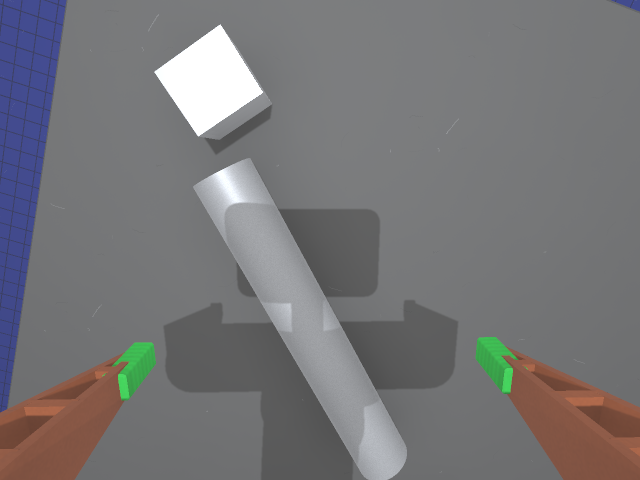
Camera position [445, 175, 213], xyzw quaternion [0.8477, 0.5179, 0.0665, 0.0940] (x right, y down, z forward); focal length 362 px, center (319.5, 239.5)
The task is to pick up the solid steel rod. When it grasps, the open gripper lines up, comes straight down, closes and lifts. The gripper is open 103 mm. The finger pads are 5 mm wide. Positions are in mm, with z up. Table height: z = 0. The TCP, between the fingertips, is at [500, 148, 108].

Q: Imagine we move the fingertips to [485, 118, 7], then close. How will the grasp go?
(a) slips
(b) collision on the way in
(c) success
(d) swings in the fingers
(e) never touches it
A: d

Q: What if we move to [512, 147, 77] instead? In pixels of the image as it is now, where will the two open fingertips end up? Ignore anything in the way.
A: [203, 337] and [452, 333]

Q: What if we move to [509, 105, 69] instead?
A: [121, 364] and [355, 360]

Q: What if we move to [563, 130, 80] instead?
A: [228, 451] and [463, 447]

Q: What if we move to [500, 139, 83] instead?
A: [163, 328] and [427, 324]

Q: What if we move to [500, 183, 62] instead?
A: [270, 262] and [506, 259]

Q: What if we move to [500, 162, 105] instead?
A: [199, 330] and [514, 326]

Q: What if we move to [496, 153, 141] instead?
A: [104, 406] and [551, 398]

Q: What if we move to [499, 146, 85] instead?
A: [176, 321] and [445, 317]
